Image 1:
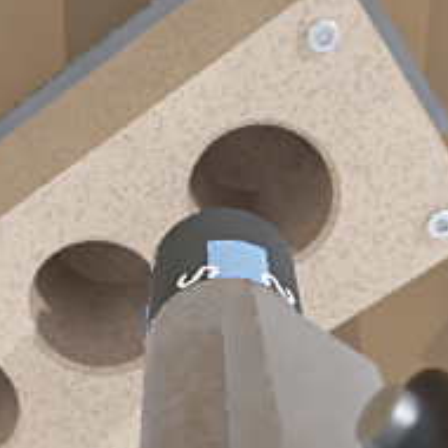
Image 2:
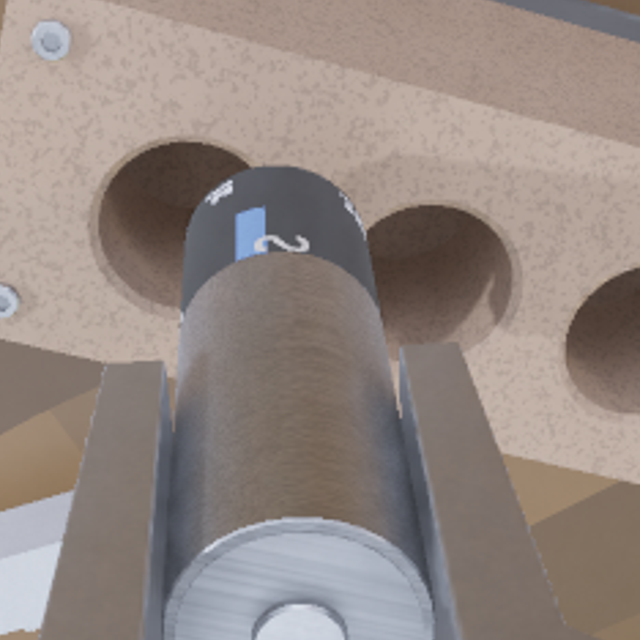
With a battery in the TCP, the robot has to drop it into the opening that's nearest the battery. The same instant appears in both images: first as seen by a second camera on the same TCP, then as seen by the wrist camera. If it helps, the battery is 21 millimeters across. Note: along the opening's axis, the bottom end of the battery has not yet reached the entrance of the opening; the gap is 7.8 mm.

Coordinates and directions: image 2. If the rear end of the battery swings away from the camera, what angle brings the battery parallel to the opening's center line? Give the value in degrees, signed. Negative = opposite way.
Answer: 0.2
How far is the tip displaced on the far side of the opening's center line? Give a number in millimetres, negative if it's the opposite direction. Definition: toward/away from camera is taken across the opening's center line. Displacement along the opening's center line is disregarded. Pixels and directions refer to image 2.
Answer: -1
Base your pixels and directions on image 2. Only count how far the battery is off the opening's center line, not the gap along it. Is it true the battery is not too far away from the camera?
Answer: Yes
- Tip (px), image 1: [222, 276]
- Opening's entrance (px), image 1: [260, 199]
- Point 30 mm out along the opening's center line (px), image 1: [271, 286]
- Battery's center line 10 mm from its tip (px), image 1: [224, 306]
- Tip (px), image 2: [276, 250]
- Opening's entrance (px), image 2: [188, 231]
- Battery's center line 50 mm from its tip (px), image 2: [290, 489]
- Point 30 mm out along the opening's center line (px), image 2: [182, 351]
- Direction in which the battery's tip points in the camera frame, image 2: [-0.03, -0.56, 0.83]
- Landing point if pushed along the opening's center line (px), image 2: [274, 223]
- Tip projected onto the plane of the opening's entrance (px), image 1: [221, 254]
